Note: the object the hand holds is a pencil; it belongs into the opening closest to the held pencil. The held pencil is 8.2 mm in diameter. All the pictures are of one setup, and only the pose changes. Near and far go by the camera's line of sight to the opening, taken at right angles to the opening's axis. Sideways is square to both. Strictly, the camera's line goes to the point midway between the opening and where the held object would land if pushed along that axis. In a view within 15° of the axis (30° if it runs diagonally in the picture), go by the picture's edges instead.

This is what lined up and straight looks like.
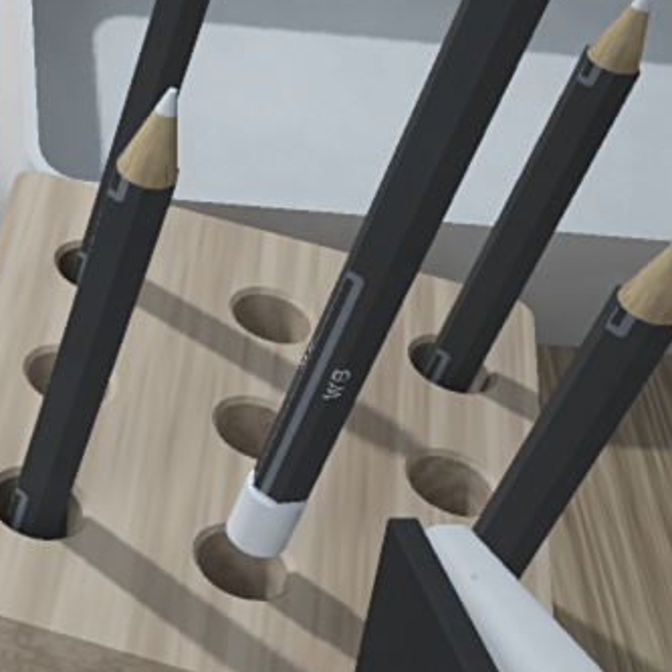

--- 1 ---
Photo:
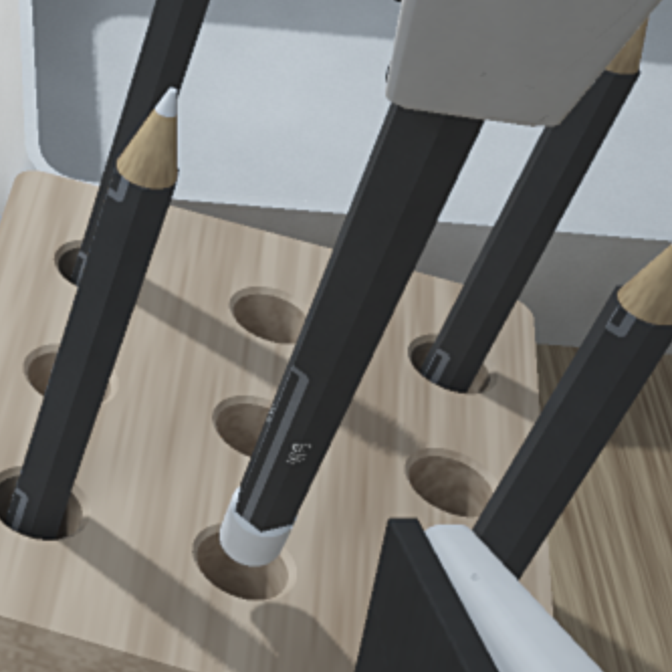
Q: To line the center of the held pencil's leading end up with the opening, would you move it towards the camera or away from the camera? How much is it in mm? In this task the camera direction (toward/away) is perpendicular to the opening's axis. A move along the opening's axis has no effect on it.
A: 4.8 mm away
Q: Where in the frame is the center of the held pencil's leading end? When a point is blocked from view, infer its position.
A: [250, 540]
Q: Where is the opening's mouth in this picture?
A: [244, 561]

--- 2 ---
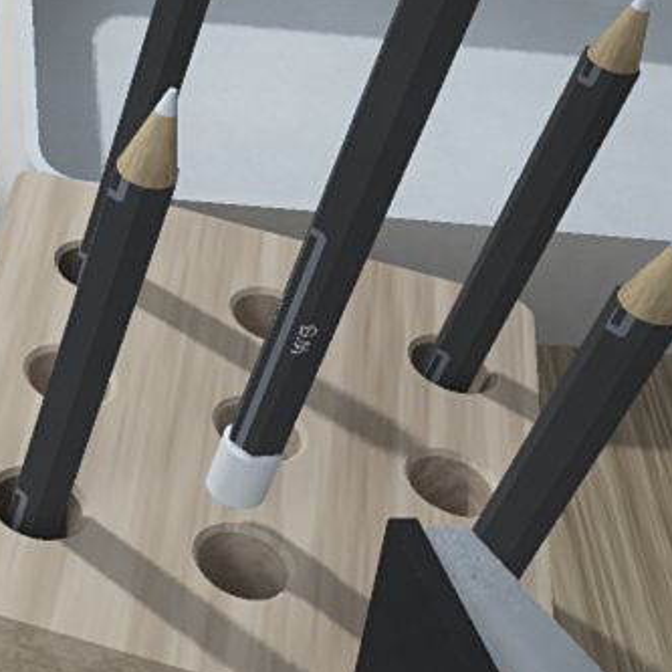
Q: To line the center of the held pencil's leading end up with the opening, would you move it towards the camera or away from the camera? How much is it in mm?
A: 6.2 mm towards
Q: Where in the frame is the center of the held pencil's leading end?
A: [233, 492]
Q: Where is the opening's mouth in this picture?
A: [244, 561]

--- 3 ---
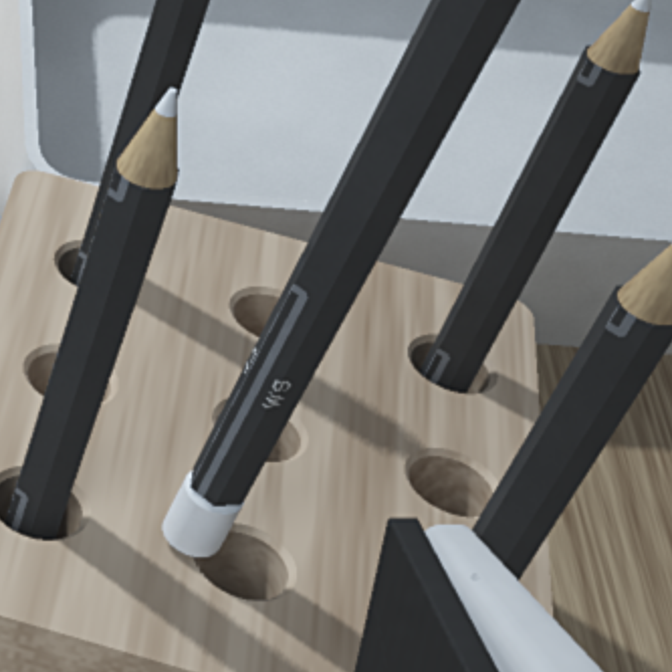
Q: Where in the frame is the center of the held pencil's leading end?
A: [189, 539]
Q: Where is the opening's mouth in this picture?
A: [244, 561]

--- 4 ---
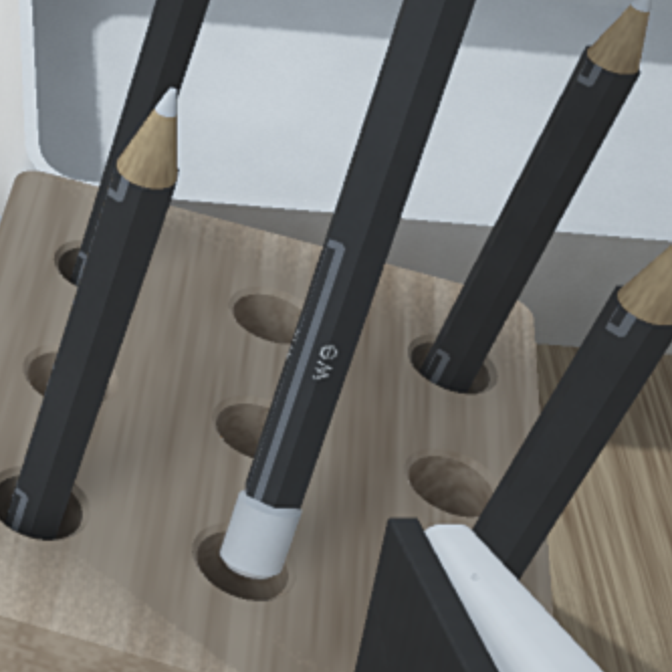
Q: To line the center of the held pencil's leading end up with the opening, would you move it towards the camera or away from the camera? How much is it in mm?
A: 3.1 mm away
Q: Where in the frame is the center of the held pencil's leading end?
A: [248, 567]
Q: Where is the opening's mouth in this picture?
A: [244, 561]

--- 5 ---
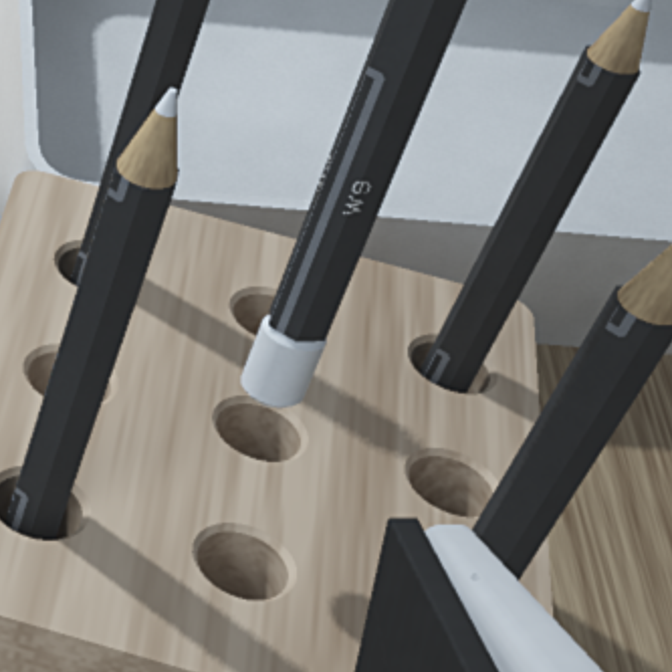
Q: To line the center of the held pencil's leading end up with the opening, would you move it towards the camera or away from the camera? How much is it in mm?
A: 5.6 mm towards
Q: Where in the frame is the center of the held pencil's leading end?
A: [269, 393]
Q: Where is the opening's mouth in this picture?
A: [244, 561]

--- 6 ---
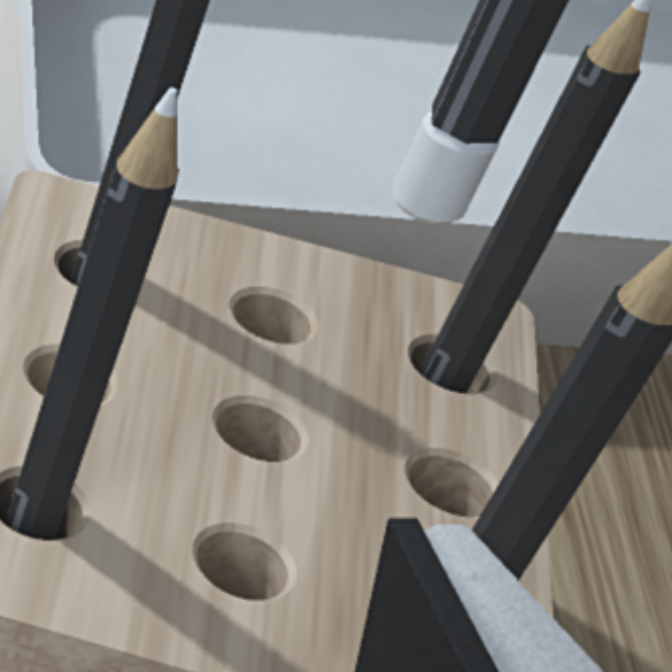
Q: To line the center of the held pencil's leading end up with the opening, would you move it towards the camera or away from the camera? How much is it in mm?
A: 1.2 mm away
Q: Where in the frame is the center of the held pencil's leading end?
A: [425, 207]
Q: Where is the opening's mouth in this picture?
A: [244, 561]

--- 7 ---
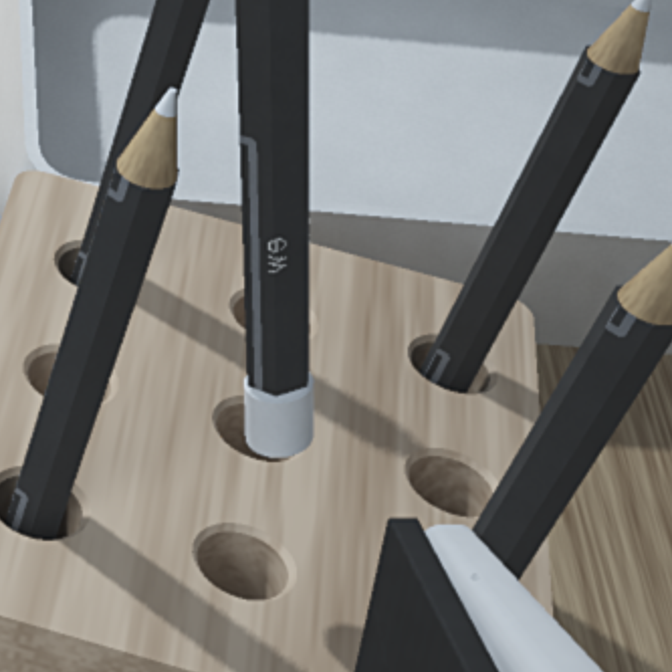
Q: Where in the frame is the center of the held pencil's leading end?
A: [279, 442]
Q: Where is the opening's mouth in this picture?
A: [244, 561]
